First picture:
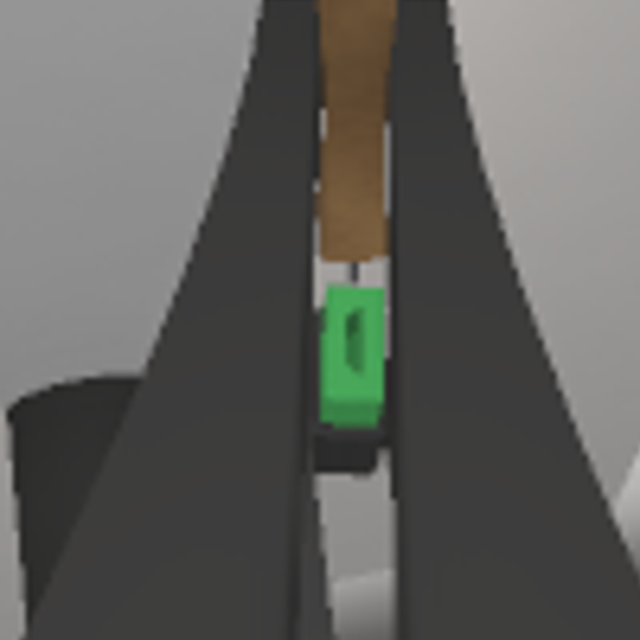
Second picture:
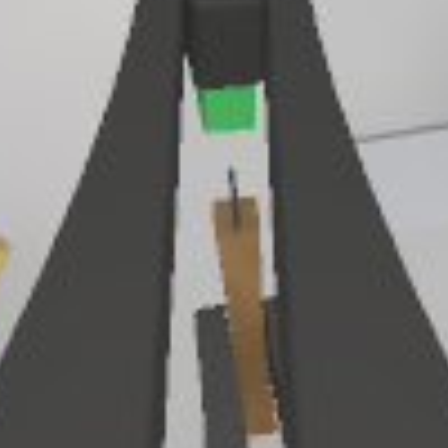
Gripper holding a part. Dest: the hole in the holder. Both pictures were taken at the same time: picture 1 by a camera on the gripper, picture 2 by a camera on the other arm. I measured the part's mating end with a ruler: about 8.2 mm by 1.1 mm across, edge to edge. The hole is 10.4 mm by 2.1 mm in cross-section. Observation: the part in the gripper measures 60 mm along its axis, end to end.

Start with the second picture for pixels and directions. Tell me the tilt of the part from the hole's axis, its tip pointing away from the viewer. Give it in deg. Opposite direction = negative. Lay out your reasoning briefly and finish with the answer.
Tip at (232,181)
50 mm back along its center line: (252,379)
If it were straight, that would be at (233,382)
The difference has a component of 2.3 px away from the viewer
At about 4.17 px/mm, that's 2.3 / 4.17 = 0.6 mm
Its rear end leans asin(0.6 / 50) = 1° that way, so its tip points toward the viewer
So: -1

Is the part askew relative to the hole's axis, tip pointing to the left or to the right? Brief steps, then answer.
Tip at (232,181)
50 mm back along its center line: (252,379)
If it were straight, that would be at (233,382)
The difference has a component of 18.5 px to the right
At about 5.13 px/mm, that's 18.5 / 5.13 = 3.6 mm
Its rear end leans asin(3.6 / 50) = 4° that way, so its tip points to the left
So: Left
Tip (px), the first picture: (351,258)
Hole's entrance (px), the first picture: (354,340)
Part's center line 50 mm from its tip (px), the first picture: (354,12)
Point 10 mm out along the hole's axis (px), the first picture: (360,306)
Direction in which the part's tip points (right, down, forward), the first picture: [0.01, 0.62, 0.78]
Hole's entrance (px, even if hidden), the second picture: (222,102)
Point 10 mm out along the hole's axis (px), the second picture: (223,152)
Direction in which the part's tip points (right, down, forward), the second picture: [-0.08, -0.86, -0.50]
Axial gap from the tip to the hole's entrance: 18.2 mm
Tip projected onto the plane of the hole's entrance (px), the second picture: (232,93)
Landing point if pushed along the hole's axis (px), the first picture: (340,323)
